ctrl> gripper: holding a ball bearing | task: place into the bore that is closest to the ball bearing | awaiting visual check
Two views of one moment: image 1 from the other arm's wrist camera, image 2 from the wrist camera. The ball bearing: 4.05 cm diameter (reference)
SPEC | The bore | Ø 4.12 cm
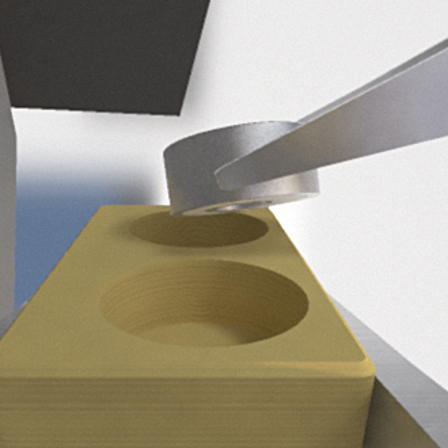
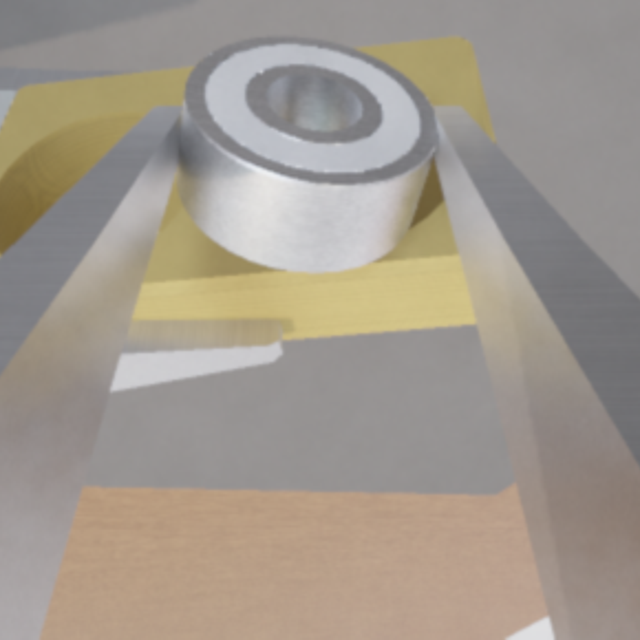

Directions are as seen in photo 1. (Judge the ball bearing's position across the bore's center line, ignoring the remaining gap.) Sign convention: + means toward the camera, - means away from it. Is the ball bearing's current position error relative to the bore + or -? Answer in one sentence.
The error is +.

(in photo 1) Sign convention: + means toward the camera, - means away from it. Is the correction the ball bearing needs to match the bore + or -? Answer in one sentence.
The correction is -.

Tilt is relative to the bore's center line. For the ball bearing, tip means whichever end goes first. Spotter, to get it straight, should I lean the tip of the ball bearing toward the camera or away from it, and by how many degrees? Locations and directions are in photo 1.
Away from the camera, 18°

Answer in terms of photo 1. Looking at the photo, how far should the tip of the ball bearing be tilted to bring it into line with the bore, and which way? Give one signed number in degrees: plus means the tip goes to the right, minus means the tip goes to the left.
-9°

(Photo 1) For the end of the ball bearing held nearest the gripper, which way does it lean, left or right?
left

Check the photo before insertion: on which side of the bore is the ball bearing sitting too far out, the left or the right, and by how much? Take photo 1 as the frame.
The right, 13 mm

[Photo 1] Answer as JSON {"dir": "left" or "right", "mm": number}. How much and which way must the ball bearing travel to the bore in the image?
{"dir": "left", "mm": 13}
